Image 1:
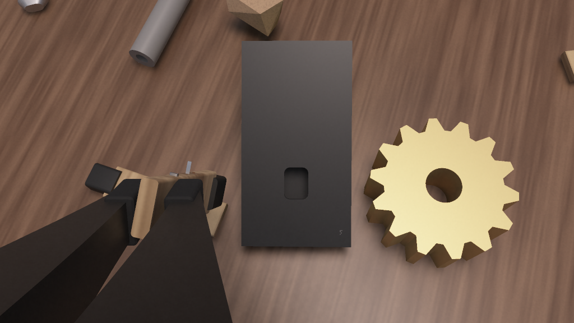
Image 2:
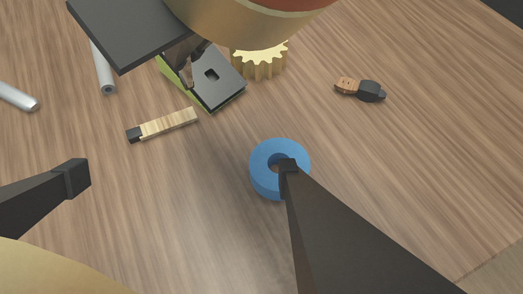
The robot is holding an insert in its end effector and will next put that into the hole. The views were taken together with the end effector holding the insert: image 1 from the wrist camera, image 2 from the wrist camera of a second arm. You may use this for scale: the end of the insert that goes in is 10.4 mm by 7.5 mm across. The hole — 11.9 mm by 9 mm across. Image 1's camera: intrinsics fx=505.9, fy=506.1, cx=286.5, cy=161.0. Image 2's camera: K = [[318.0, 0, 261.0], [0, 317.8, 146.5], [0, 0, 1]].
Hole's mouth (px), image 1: (296, 183)
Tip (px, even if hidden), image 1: (214, 189)
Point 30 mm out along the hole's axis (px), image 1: (295, 189)
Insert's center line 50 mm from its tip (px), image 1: (156, 205)
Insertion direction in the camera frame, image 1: [0.03, -0.02, 1.00]
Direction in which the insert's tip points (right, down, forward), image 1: [0.14, -0.02, 0.99]
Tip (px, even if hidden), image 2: (187, 83)
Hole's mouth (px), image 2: (211, 75)
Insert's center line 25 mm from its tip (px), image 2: (185, 69)
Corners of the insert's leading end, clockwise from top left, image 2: (180, 80), (188, 76), (194, 87), (186, 91)
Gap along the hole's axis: 18.1 mm
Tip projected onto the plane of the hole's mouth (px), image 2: (186, 93)
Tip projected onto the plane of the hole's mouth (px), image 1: (222, 186)
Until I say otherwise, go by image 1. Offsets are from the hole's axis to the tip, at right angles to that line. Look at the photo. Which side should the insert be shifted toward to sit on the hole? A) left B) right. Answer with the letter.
B
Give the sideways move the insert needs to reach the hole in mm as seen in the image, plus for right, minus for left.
+27.6 mm
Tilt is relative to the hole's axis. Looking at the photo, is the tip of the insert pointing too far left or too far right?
It's pointing too far right.
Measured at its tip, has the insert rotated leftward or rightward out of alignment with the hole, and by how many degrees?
Rightward, 6.2°
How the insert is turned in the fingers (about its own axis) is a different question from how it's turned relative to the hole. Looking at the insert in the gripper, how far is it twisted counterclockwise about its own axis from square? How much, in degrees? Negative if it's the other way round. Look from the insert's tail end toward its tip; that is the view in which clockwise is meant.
-11.6
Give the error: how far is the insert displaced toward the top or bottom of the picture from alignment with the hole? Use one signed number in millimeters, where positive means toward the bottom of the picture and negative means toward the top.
+1.1 mm
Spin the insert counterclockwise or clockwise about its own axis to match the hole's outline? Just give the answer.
Counterclockwise
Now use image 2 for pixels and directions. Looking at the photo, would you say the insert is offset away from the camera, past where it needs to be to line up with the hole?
No
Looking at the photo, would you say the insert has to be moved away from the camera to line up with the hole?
Yes
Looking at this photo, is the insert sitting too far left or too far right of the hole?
It's sitting too far left.
